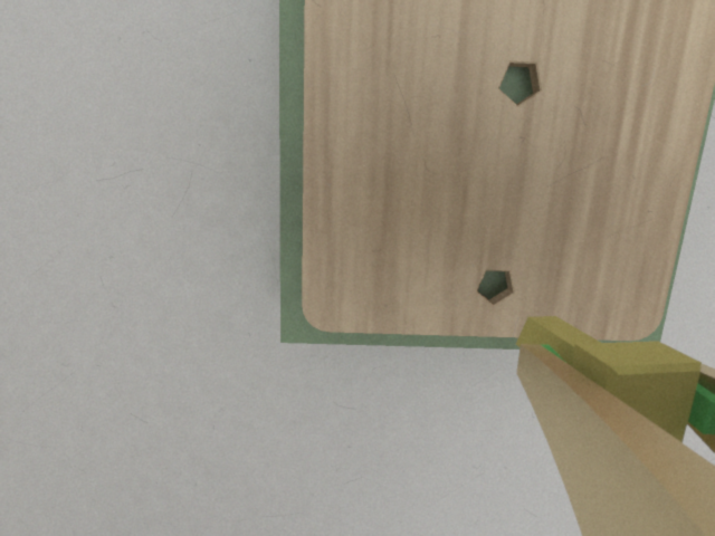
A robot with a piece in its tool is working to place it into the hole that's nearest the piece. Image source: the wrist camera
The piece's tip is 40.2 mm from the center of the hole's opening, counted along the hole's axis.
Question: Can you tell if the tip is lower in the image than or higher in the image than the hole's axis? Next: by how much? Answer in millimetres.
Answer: 0.3 mm higher
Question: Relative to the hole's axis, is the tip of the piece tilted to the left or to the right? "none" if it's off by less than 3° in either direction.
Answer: left
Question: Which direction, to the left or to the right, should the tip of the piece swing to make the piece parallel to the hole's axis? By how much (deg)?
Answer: 8° right
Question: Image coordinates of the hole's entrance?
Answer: [496, 286]
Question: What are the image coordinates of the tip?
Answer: [538, 335]
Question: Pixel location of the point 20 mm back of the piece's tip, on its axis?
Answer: [598, 377]
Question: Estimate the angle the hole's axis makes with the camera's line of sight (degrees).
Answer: 25
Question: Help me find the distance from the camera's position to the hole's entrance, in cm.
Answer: 14.7 cm
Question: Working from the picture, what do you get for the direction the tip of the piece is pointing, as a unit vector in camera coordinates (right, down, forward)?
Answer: [-0.16, -0.24, 0.96]
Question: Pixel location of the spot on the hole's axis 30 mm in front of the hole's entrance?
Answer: [534, 320]
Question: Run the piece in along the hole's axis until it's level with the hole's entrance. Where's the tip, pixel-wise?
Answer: [485, 285]
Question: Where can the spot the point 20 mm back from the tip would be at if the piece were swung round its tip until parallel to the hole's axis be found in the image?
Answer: [583, 377]
